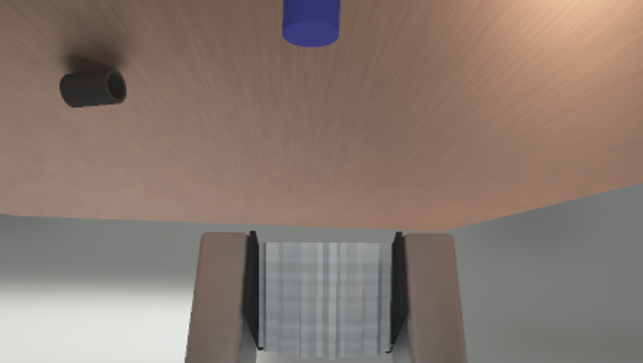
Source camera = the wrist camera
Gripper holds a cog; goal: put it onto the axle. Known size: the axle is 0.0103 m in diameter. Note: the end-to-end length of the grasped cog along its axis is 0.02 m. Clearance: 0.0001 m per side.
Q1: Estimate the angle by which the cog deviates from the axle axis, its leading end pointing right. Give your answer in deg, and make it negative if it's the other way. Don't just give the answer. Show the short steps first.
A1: Leading end at (325, 243)
20 mm back along its center line: (324, 344)
If it were straight, that would be at (321, 345)
The difference has a component of 2.9 px right
At about 5.11 px/mm, that's 2.9 / 5.11 = 0.6 mm
Its back end leans asin(0.6 / 20) = 2° that way, so its leading end points left
Answer: -2
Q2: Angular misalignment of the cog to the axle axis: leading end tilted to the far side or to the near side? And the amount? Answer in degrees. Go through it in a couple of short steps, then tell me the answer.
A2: If it were straight, the cog would be seen about 87° from end-on
It's seen about 90° from end-on
Its back end leans 90 - 87 = 3° to the far side, so its leading end points to the near side
Answer: Near side, 3 degrees
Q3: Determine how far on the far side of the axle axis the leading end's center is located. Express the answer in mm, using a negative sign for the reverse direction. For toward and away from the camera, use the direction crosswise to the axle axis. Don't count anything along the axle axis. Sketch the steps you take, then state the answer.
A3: Leading end at (325, 243), axle at (310, 35)
Gap along the axis ≈ 37.3 mm
Pushed straight on, it lands at (333, 48)
Its miss has a component of 12.9 px to the far side
Scale that way ≈ 2.41 px/mm
Offset = 12.9 / 2.41 = 5.4 mm
Answer: +5.4
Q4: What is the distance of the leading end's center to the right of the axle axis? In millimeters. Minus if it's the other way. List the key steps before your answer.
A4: Leading end at (325, 243), axle at (310, 35)
Gap along the axis ≈ 37.3 mm
Pushed straight on, it lands at (333, 48)
Its miss has a component of 23.2 px right
Scale that way ≈ 5.37 px/mm
Offset = 23.2 / 5.37 = 4.3 mm
Answer: +4.3
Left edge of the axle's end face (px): (282, 34)
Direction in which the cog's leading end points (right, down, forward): [0.01, -1.00, -0.08]
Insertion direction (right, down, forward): [0.04, -1.00, -0.03]
